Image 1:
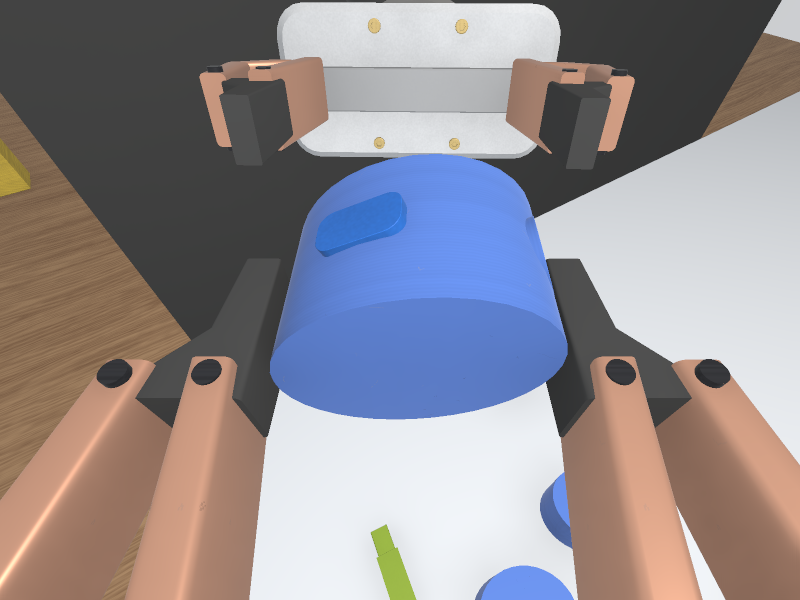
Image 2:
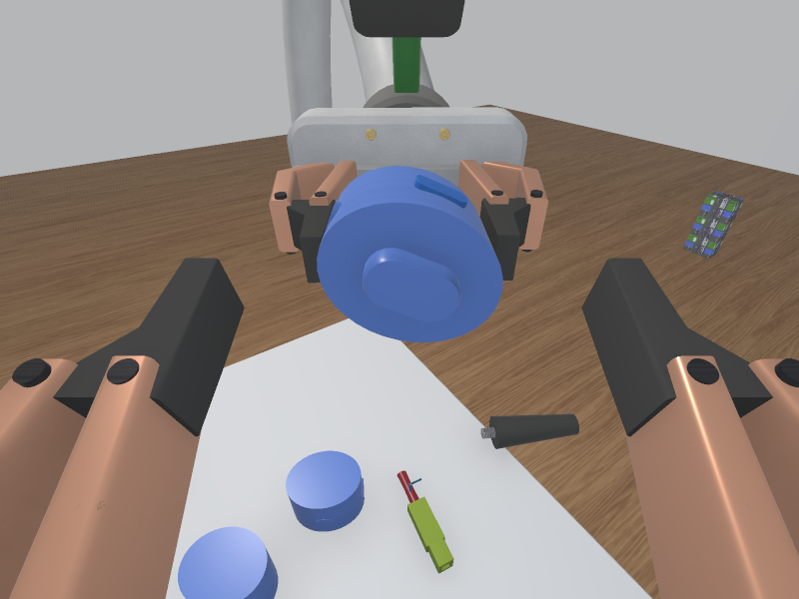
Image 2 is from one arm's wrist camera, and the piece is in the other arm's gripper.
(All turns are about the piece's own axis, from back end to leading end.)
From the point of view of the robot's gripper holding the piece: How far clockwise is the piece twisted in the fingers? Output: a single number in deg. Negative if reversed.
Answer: -24
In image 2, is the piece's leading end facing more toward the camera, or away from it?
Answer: Toward
